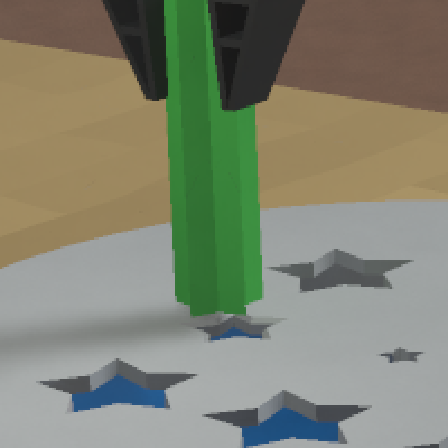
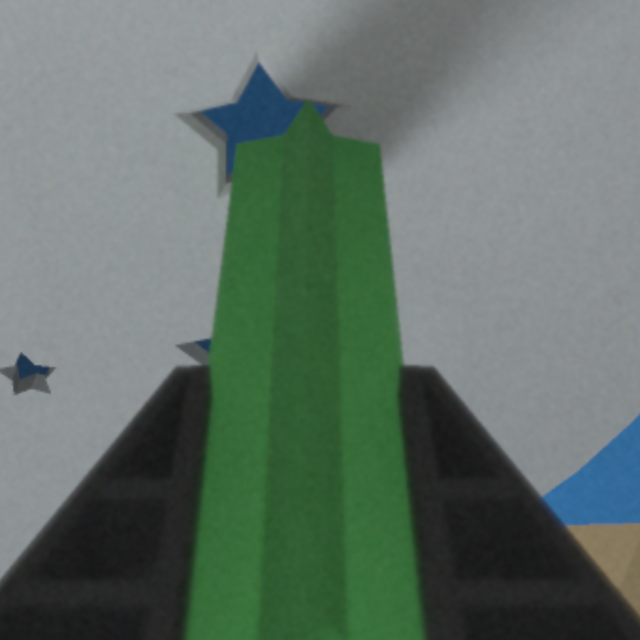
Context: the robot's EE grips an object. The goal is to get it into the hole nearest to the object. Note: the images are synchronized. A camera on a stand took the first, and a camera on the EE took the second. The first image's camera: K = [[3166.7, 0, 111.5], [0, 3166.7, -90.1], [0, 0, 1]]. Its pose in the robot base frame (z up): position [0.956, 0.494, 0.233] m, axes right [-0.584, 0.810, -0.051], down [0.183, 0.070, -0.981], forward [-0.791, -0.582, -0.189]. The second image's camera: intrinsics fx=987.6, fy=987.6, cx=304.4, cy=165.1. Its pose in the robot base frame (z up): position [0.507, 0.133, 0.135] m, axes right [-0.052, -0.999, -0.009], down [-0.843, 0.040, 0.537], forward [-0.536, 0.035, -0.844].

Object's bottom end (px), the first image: [219, 304]
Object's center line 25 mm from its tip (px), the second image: [306, 287]
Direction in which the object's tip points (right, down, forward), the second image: [0.01, -0.54, 0.84]
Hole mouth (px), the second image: [264, 134]
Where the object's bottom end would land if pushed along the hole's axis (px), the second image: [308, 150]
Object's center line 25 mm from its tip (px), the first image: [213, 188]
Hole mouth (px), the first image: [235, 326]
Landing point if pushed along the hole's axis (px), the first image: [219, 318]
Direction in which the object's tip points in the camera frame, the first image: [0.05, 0.98, 0.19]
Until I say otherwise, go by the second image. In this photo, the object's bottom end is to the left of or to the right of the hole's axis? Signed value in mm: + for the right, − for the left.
+5.8
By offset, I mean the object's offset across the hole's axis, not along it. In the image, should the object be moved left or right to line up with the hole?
Left
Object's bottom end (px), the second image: [308, 163]
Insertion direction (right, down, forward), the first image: [0.05, 0.98, 0.19]
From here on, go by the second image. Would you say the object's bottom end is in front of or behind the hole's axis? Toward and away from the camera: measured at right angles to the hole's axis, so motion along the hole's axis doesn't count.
Behind
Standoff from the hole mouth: 3.1 mm
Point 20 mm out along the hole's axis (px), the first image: [230, 232]
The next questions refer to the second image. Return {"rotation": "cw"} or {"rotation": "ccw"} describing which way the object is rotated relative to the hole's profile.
{"rotation": "cw"}
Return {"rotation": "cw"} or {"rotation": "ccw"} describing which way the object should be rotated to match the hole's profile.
{"rotation": "ccw"}
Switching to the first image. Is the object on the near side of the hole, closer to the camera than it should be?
No
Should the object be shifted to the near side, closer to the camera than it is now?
Yes
